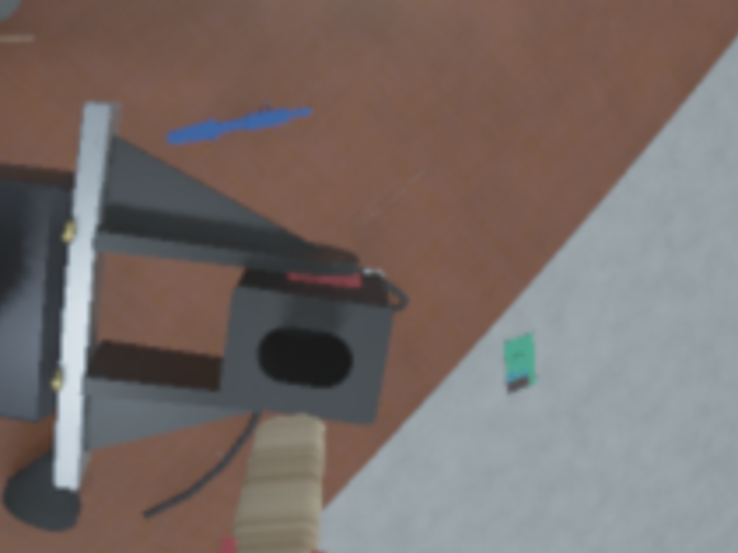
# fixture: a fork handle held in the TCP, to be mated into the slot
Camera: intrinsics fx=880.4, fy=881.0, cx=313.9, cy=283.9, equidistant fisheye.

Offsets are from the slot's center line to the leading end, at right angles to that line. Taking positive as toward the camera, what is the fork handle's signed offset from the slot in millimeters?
-4 mm
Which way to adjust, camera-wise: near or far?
Near.
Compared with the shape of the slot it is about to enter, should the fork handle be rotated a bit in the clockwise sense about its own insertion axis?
Yes
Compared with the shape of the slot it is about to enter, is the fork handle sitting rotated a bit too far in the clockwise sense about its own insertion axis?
No
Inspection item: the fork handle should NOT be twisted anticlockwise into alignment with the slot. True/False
True
